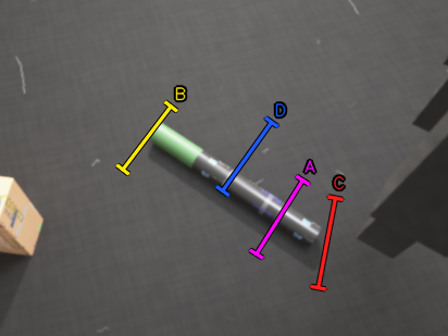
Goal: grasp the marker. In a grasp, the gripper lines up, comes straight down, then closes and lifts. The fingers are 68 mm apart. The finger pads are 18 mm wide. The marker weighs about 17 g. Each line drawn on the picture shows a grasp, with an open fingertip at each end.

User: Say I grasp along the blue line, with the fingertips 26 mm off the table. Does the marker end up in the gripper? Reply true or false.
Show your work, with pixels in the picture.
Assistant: Open fingertips: (222, 190) and (271, 122)
Way in: clear.
Between the pads: nothing. They close 10 mm short of it.
Answer: false
